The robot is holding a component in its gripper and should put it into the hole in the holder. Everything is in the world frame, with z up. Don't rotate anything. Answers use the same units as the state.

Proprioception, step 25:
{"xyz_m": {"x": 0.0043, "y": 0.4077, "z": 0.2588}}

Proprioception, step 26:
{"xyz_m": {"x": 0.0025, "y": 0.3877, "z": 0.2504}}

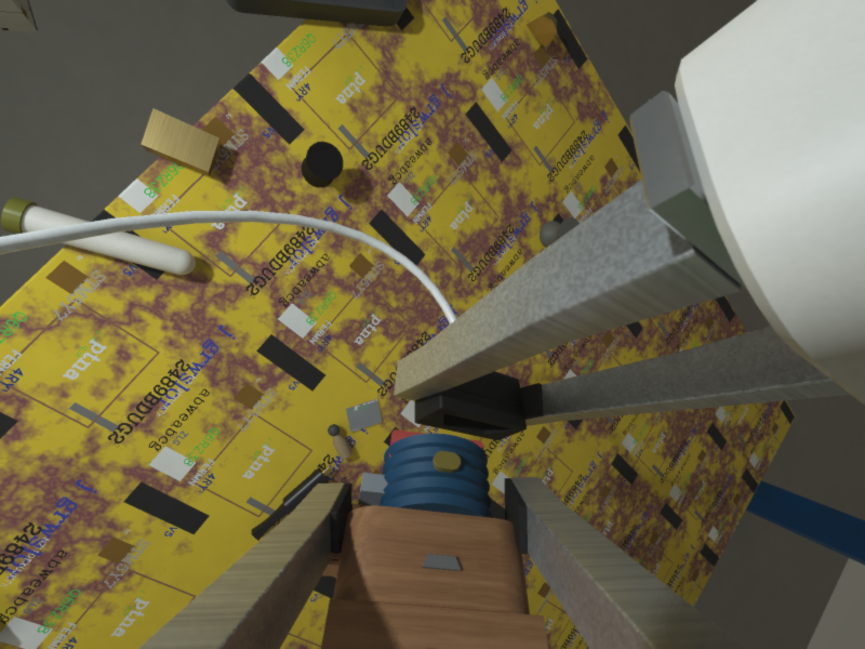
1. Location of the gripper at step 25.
{"x": 0.0043, "y": 0.4077, "z": 0.2588}
